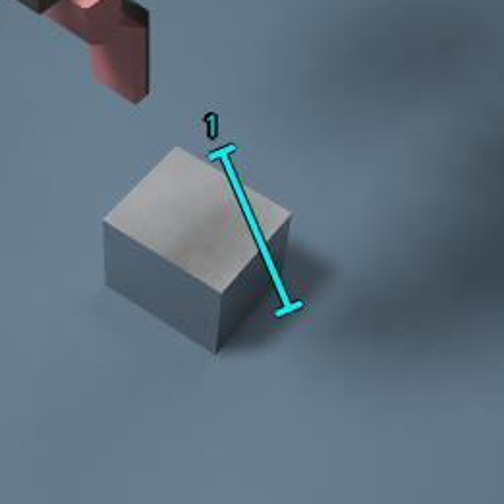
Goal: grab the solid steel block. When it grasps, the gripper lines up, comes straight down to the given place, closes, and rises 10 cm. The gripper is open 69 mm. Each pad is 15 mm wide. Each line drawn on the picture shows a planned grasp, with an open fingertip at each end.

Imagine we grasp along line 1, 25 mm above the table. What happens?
It slips out as the fingers close.
